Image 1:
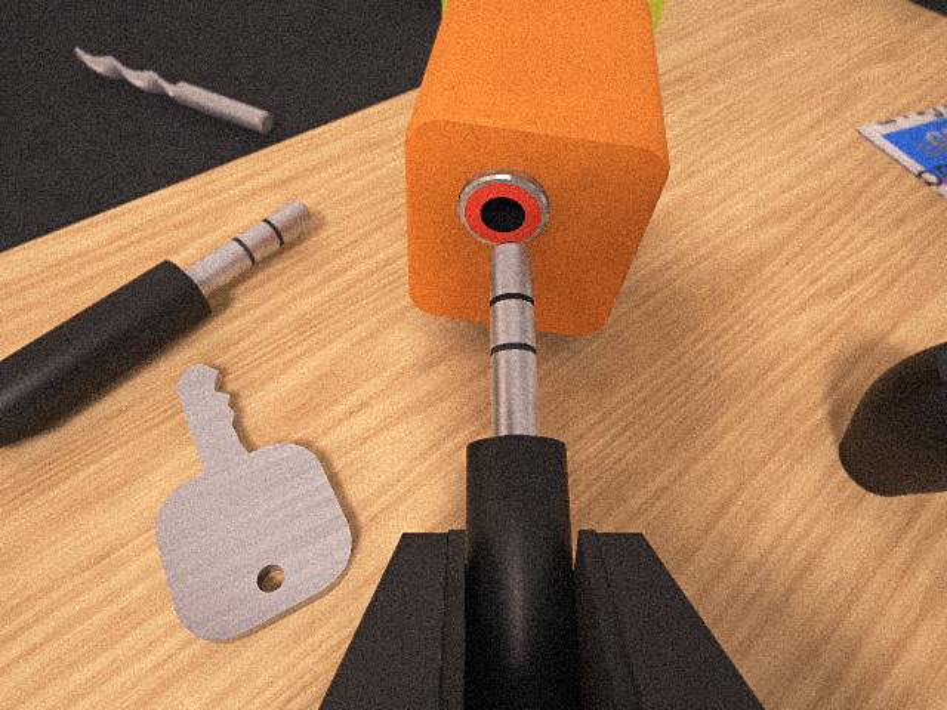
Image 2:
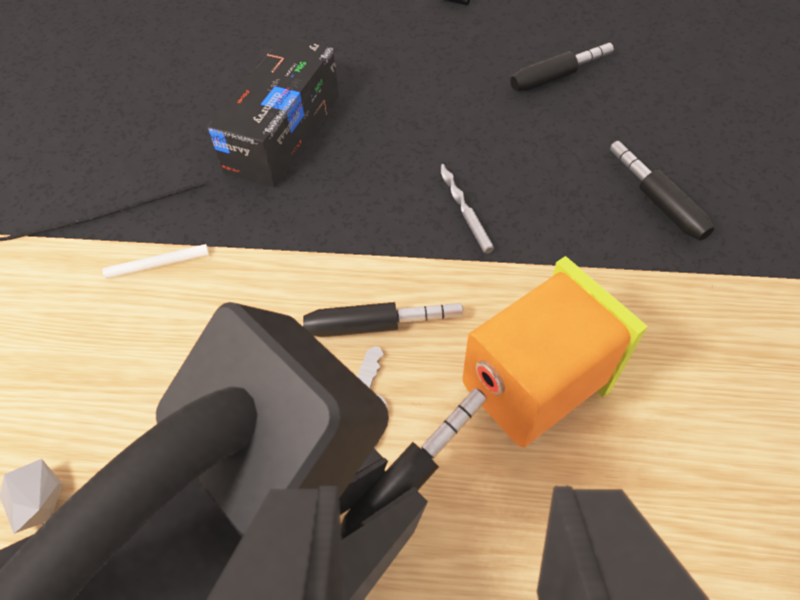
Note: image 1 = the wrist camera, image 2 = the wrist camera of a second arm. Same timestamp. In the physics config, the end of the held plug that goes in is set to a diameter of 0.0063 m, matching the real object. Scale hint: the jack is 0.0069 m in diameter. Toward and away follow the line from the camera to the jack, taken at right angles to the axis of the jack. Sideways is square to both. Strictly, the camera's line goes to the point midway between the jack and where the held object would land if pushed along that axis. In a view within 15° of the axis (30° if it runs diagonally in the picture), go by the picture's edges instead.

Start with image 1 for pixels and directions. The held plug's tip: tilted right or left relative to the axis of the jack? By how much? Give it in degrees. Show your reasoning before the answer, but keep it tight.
Tip at (510, 249)
50 mm back along its center line: (520, 615)
If it were straight, that would be at (468, 601)
The difference has a component of 59.2 px right
At about 9.25 px/mm, that's 59.2 / 9.25 = 6.4 mm
Its tail end leans asin(6.4 / 50) = 7° that way, so its tip points left
Answer: Left, 7 degrees

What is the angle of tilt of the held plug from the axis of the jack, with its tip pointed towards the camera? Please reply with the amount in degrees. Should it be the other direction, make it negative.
13

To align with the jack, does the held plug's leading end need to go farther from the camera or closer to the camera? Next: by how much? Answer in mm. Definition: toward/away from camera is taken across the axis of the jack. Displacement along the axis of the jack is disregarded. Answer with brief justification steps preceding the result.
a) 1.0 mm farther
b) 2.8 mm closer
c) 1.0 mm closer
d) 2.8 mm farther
Image 1: tip at (510, 249), jack at (502, 215)
Image 2: tip at (481, 392), jack at (487, 379)
Let g be the gap along the axis, d the offset away from image 1's camera, and s the offset to the right in image 1
s ≈ 1.8 mm
In image 1 it looks 4.8 mm out along the axis: 0.65 g + 0.76 d - 0.01 s = 4.8
In image 2 it looks 4.6 mm out along the axis: 0.93 g + 0.35 d - 0.12 s = 4.6
Solving: g = 4.1 mm, d = 2.8 mm
Answer: b
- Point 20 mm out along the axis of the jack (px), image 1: (488, 317)
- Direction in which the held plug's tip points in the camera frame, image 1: [0.00, -0.93, 0.37]
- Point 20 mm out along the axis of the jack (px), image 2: (445, 410)
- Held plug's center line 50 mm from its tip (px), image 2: (386, 496)
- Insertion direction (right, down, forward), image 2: [0.80, -0.50, 0.32]
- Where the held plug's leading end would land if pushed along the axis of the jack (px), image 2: (490, 386)
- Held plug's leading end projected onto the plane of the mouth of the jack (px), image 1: (512, 230)

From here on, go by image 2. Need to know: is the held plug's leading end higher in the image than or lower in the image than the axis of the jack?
Lower

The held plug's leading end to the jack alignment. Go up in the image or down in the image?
Up

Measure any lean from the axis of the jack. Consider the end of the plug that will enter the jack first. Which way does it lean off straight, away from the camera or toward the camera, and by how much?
Toward the camera, 10°

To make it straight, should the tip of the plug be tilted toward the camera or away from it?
The tip should be tilted 10° away from the camera.

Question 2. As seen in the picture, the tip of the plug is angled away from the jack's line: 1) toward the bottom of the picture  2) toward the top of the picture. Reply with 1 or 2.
2

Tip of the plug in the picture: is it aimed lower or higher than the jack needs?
higher
